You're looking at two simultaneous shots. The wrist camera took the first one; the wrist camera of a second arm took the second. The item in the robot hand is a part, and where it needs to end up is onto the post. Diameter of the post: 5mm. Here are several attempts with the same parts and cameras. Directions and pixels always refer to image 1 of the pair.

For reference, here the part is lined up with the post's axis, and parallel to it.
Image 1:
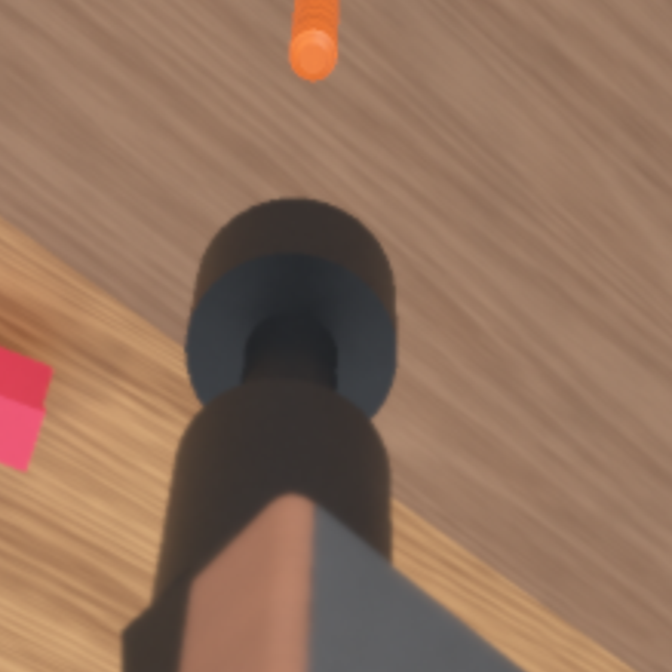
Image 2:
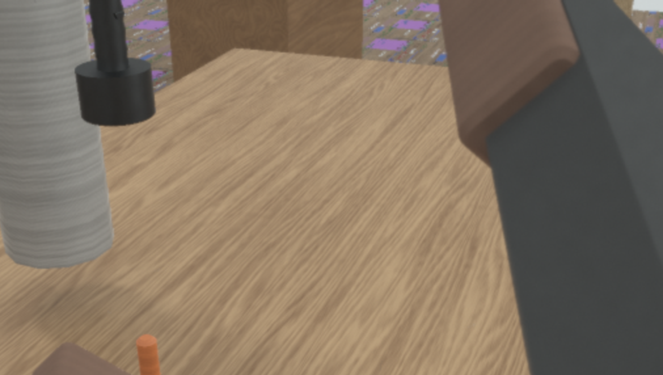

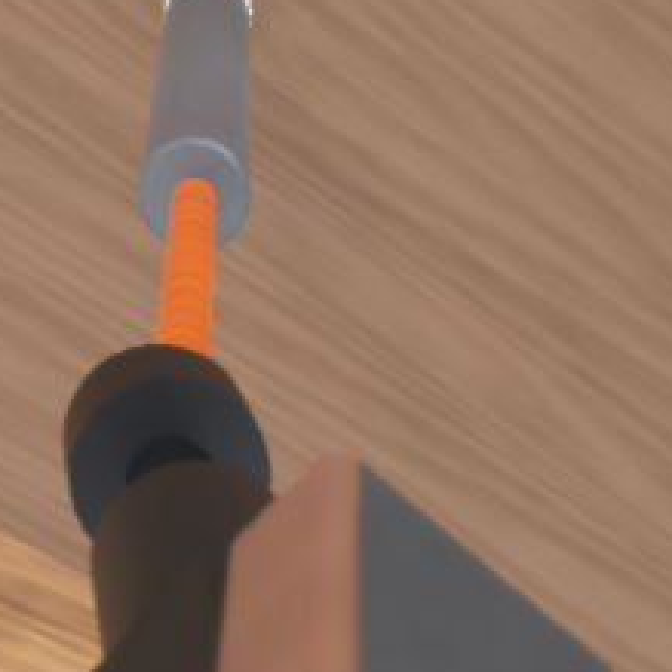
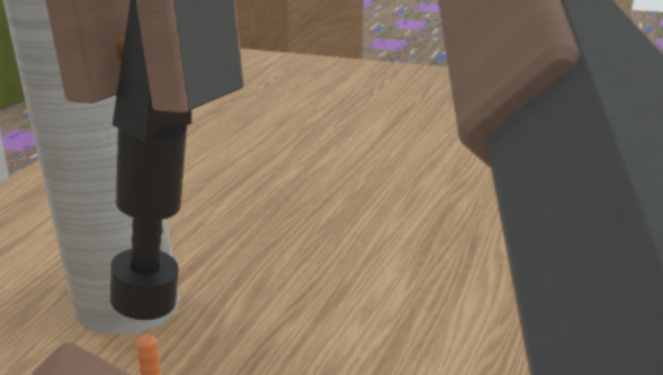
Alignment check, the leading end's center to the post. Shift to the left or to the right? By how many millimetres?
Right, 1.5 mm
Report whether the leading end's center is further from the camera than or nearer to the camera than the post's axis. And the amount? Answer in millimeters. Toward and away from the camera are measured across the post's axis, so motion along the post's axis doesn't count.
Nearer, 0.1 mm
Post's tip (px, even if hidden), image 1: (179, 393)
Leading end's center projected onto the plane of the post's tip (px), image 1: (163, 389)
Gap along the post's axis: 9.7 mm
